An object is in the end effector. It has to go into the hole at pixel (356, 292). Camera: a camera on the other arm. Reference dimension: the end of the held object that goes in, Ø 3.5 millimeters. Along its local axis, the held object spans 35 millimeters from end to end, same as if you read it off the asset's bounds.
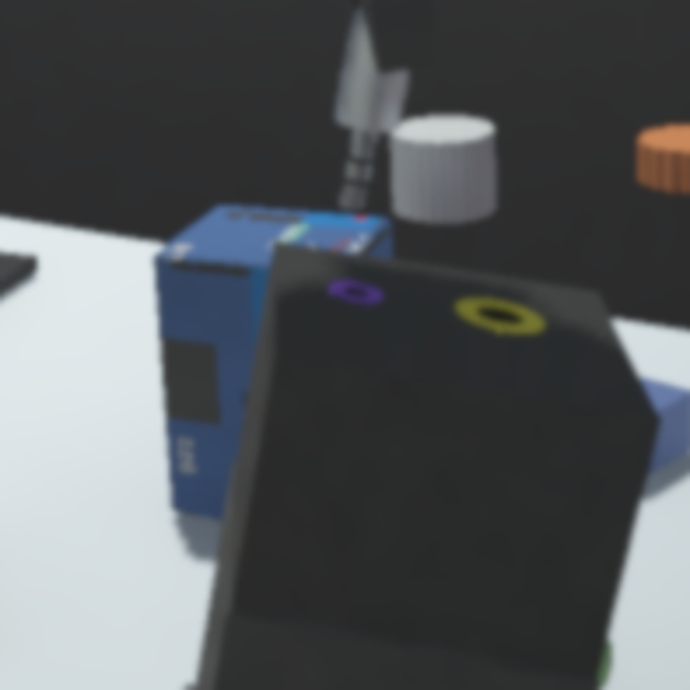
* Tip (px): (351, 208)
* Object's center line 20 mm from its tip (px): (374, 84)
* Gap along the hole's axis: 0.8 cm
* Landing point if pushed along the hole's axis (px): (341, 259)
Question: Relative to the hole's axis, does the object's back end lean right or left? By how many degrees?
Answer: 0 degrees
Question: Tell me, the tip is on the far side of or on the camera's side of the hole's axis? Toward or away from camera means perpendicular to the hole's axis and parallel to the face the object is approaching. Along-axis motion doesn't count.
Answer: Far side
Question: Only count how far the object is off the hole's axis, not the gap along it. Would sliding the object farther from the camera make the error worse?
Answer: Yes
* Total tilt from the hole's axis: 0 degrees
